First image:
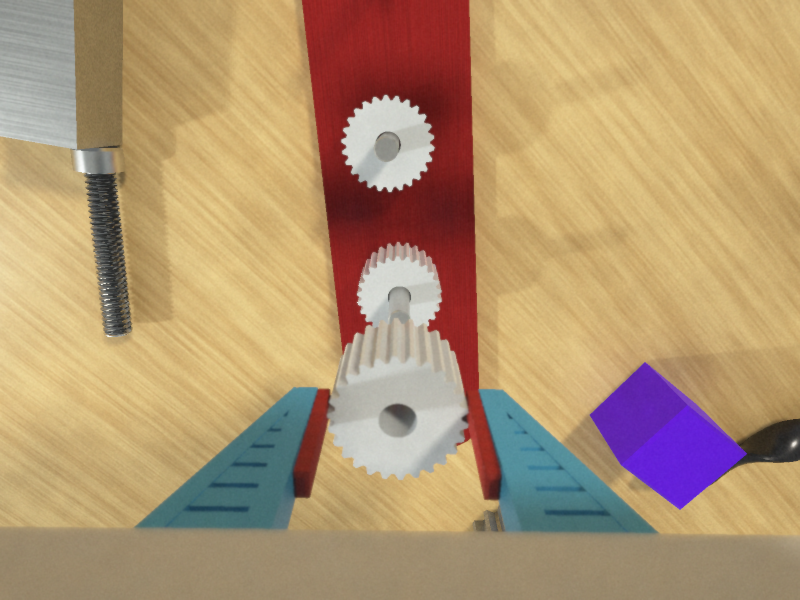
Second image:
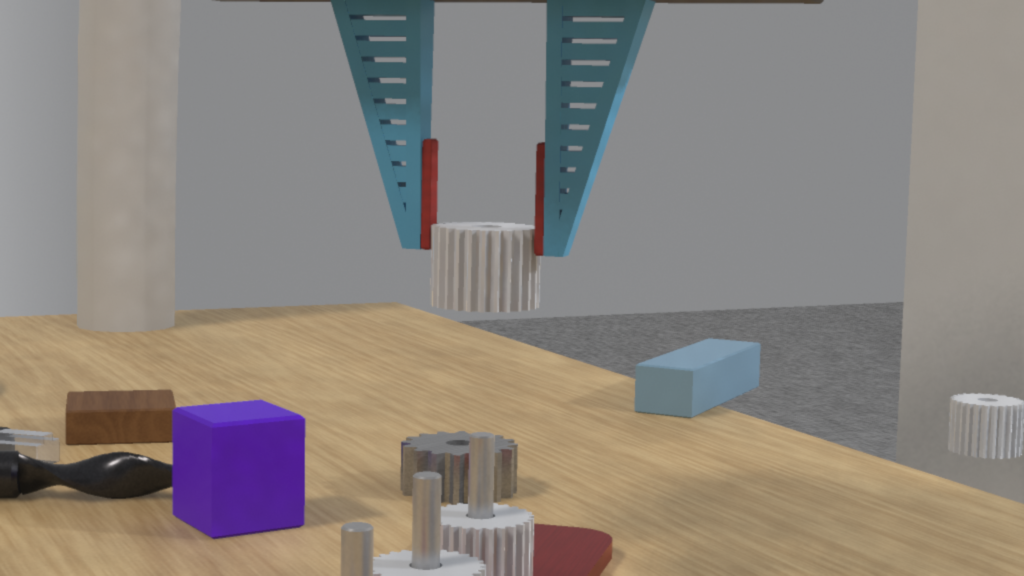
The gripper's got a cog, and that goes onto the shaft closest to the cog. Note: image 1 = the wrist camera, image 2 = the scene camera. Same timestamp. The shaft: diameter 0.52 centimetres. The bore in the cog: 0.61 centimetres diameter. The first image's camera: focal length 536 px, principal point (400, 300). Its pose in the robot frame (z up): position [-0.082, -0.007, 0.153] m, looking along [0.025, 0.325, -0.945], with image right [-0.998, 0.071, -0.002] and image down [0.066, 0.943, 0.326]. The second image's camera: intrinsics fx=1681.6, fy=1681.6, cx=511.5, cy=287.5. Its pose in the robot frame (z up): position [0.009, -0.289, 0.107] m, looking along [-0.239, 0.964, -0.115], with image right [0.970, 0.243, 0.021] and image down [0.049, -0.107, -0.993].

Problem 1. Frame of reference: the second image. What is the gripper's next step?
It's lined up and straight, so guide it straight on.
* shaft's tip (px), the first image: (399, 321)
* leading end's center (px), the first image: (398, 373)
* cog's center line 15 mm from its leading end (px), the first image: (397, 417)
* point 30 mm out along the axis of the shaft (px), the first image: (398, 382)
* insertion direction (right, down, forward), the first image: [0.00, -0.33, 0.95]
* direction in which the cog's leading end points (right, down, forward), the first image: [0.00, -0.33, 0.95]
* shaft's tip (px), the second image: (482, 434)
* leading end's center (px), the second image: (484, 305)
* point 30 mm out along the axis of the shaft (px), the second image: (485, 288)
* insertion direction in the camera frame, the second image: [-0.02, 0.99, 0.12]
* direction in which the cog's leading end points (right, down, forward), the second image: [-0.02, 0.99, 0.12]
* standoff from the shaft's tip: 2.66 cm
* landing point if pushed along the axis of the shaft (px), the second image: (482, 434)
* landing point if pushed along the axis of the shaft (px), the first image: (399, 321)

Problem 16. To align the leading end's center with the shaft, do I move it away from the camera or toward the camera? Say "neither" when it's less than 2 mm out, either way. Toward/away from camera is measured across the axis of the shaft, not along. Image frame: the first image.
neither
